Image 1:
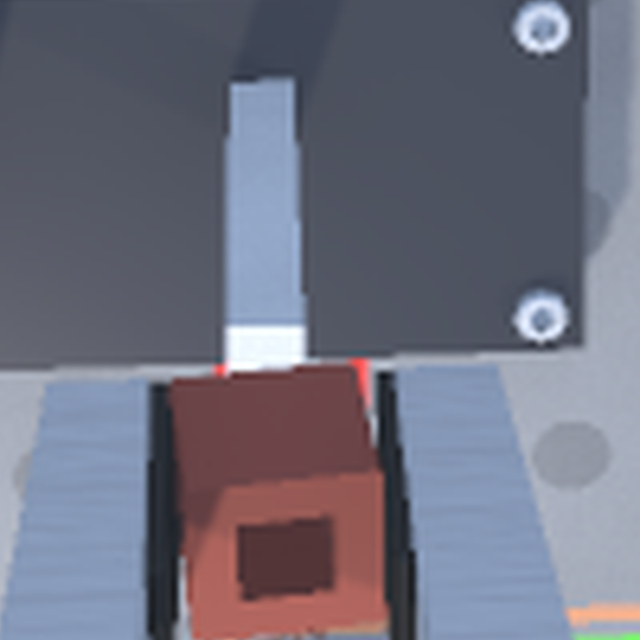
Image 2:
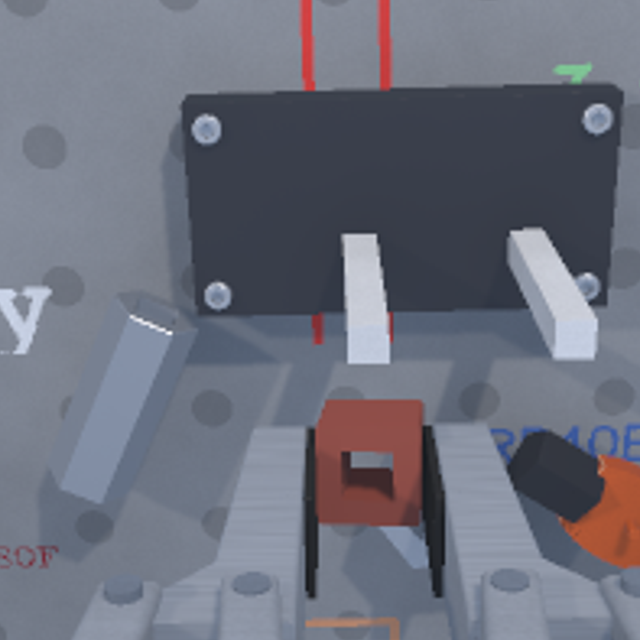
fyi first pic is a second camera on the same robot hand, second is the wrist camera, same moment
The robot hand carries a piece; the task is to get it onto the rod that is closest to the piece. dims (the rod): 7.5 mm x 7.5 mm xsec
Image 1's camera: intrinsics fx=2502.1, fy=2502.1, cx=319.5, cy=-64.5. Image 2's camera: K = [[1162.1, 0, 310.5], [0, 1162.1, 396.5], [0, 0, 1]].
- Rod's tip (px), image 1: (266, 360)
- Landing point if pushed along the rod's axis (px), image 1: (262, 293)
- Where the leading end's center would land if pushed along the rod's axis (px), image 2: (369, 381)
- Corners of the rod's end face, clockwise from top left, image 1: (225, 327), (303, 324), (306, 393), (228, 396)
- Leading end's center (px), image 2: (374, 445)
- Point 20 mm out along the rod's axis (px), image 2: (372, 388)
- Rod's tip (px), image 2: (368, 344)
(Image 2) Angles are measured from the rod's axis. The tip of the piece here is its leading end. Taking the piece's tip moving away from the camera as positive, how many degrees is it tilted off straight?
8°
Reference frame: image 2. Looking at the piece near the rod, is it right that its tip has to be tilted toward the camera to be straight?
Yes
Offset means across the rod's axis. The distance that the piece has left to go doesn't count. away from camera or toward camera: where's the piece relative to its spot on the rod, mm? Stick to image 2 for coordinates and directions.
away from camera, 7 mm
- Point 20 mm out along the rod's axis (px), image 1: (267, 473)
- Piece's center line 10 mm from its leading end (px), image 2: (370, 466)
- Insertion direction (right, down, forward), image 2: [0.01, -0.41, 0.91]
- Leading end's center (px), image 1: (264, 442)
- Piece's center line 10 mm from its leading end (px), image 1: (279, 519)
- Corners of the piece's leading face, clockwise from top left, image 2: (325, 398), (423, 399), (423, 492), (327, 490)
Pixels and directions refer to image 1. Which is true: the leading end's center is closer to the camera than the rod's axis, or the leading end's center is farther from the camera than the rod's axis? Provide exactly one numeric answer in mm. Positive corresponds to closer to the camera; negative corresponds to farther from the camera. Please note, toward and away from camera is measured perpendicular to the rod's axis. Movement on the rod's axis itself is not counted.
7
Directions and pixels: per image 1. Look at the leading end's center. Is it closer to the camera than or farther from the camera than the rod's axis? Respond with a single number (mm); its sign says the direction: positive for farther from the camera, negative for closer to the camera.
-7
